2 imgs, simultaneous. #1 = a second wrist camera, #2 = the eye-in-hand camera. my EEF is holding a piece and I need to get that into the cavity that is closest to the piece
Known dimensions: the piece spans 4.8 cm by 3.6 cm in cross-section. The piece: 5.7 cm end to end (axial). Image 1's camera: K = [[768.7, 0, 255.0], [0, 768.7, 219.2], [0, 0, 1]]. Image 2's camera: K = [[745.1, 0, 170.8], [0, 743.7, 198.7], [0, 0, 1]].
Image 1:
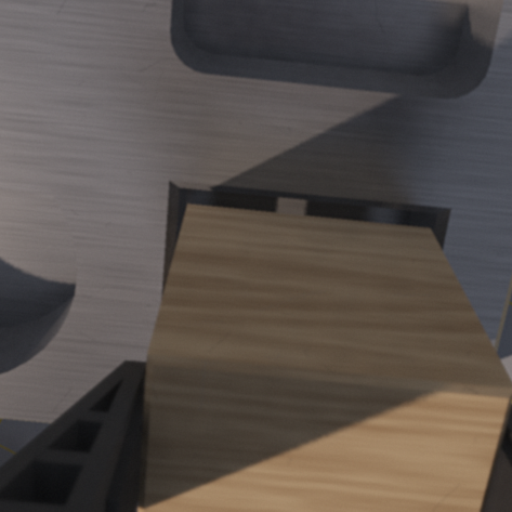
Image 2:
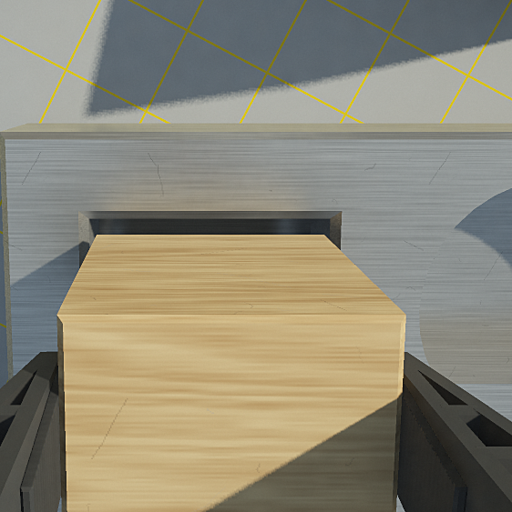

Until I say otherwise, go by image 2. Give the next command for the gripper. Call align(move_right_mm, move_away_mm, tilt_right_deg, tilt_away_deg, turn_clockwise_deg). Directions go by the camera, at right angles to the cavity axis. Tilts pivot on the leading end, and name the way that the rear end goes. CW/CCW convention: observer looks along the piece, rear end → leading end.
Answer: align(0.1, -0.5, 0, 0, 0)
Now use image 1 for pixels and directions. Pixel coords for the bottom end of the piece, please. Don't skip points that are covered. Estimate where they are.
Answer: (298, 295)
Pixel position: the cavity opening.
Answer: (297, 294)
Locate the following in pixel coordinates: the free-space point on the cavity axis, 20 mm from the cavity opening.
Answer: (301, 343)
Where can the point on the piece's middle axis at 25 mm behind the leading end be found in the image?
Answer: (303, 360)
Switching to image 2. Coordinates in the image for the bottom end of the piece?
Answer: (209, 315)
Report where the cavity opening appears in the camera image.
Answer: (209, 310)
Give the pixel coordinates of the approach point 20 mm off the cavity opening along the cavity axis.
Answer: (214, 342)
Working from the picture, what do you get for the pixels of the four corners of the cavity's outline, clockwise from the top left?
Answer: (87, 220), (332, 220), (326, 398), (91, 398)
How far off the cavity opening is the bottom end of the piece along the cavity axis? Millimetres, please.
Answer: 1.6 mm
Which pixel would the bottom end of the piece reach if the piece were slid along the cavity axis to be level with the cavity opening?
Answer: (209, 313)
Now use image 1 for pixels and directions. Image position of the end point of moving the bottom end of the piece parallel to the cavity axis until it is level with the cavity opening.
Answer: (297, 292)
